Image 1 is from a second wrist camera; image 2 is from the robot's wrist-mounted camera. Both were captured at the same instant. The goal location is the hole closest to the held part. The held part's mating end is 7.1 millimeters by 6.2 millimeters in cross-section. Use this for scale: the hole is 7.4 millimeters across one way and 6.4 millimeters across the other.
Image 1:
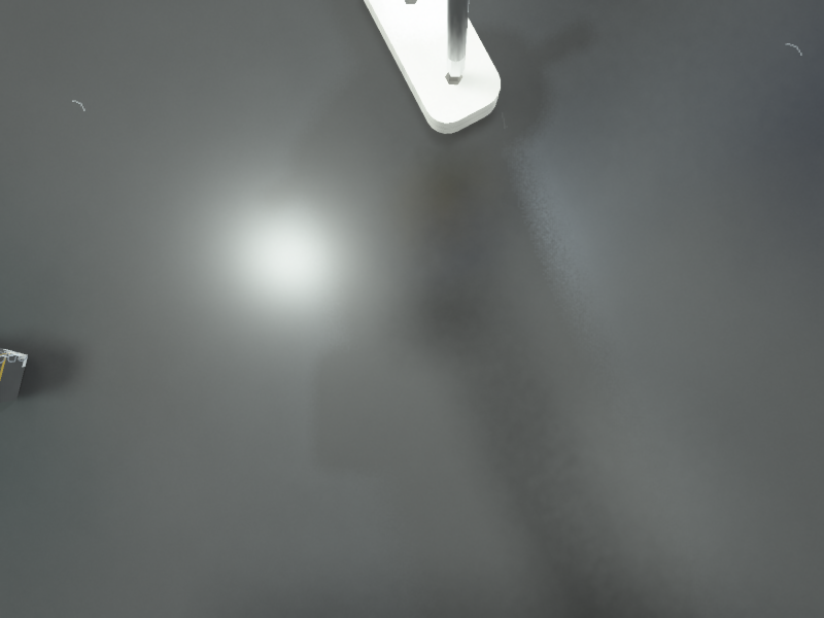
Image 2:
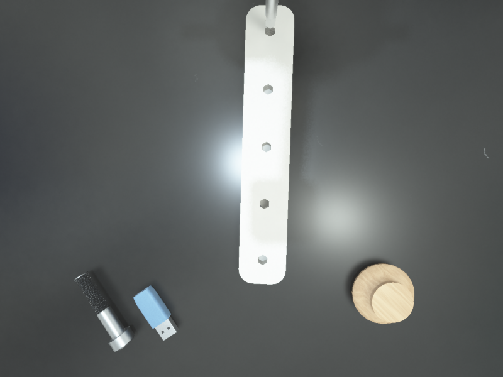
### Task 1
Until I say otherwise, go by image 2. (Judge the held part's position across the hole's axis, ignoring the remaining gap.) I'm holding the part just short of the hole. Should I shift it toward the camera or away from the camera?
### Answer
I should shift it toward the camera.
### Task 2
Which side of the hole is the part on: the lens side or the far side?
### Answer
the far side
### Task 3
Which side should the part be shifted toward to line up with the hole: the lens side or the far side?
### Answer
the lens side
